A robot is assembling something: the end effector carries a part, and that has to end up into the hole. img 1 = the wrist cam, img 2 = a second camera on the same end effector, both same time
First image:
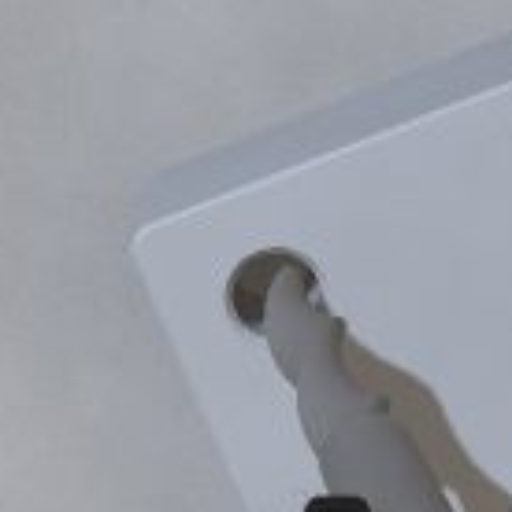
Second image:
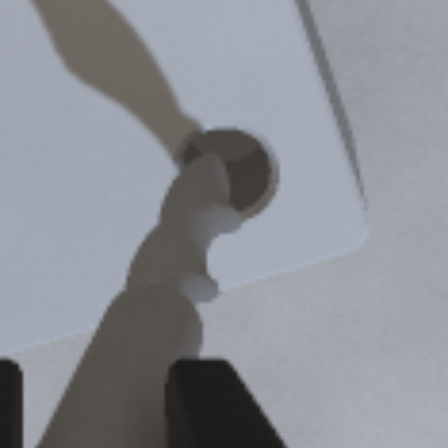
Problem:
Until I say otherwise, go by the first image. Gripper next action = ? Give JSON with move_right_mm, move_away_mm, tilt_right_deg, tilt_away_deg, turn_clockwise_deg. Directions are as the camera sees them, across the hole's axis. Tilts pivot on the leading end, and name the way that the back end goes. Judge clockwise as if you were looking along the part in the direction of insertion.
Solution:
{"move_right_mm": -1.7, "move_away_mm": 0.5, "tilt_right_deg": -5, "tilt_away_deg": -4, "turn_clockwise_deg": 0}

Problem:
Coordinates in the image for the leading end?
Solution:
(290, 300)

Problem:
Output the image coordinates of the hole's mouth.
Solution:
(277, 298)

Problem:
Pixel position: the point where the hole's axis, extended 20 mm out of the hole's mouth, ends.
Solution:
(285, 341)

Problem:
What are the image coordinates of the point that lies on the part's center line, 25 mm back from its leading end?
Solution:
(323, 368)

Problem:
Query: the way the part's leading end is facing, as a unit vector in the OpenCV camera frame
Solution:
[-0.21, -0.31, 0.93]

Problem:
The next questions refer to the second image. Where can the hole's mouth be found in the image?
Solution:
(224, 173)

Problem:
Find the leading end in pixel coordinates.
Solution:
(212, 189)

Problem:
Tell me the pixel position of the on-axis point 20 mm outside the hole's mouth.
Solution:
(223, 229)

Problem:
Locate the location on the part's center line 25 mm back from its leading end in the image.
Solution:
(186, 250)

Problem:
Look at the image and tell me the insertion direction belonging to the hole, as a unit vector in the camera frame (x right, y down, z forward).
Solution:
[0.11, -0.31, 0.94]

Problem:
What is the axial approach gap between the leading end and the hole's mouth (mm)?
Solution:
4

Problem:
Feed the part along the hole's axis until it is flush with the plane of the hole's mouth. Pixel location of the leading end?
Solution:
(212, 178)

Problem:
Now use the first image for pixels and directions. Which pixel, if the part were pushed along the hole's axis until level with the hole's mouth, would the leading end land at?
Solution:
(288, 292)
